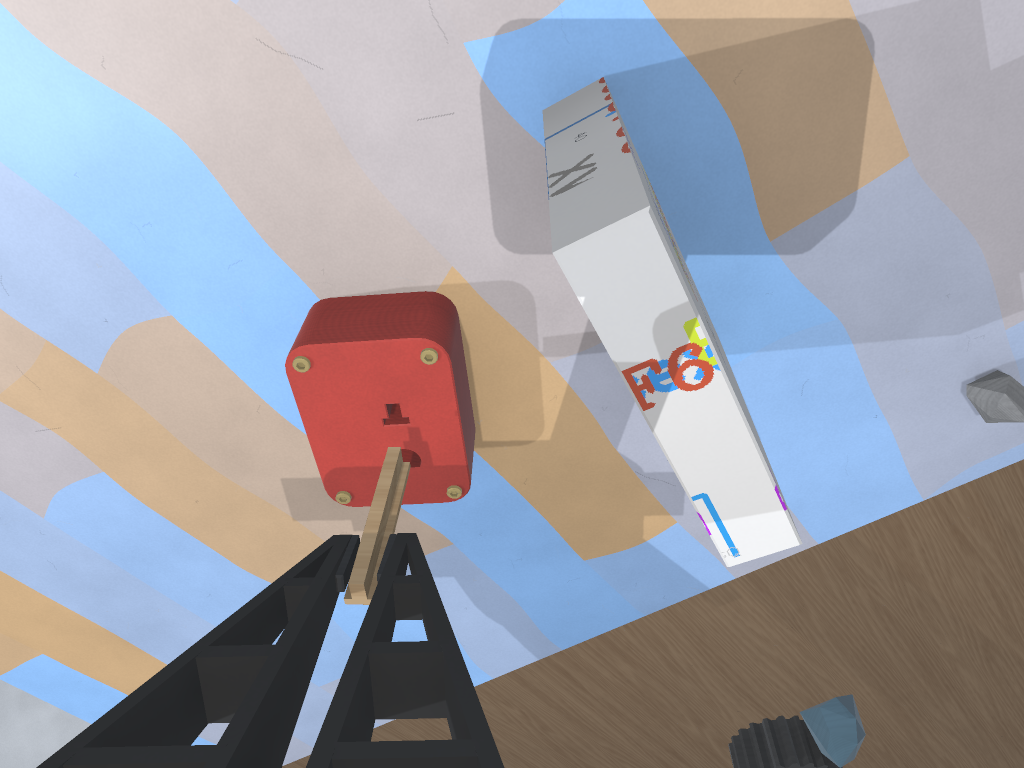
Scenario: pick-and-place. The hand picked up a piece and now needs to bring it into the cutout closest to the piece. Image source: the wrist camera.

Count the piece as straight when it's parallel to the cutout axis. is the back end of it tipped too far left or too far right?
left

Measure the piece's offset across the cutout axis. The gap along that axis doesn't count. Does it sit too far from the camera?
No.

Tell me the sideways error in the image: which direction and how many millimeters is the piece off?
Right, 3 mm
